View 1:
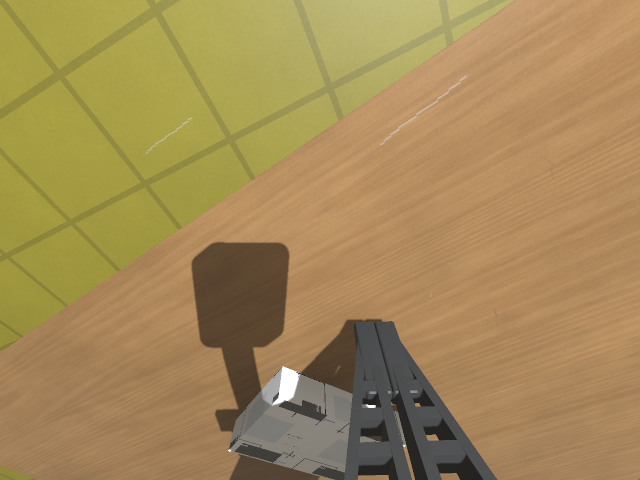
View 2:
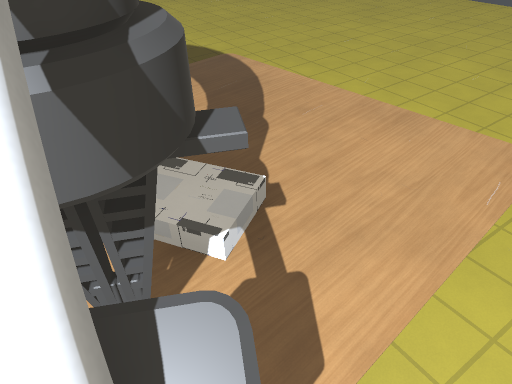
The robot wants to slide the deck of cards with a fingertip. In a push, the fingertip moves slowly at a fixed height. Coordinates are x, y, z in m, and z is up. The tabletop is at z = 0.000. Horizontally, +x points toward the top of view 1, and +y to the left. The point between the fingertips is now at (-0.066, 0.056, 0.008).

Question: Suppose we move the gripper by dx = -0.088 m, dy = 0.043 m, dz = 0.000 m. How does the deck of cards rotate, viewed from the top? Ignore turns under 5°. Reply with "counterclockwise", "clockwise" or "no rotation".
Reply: counterclockwise
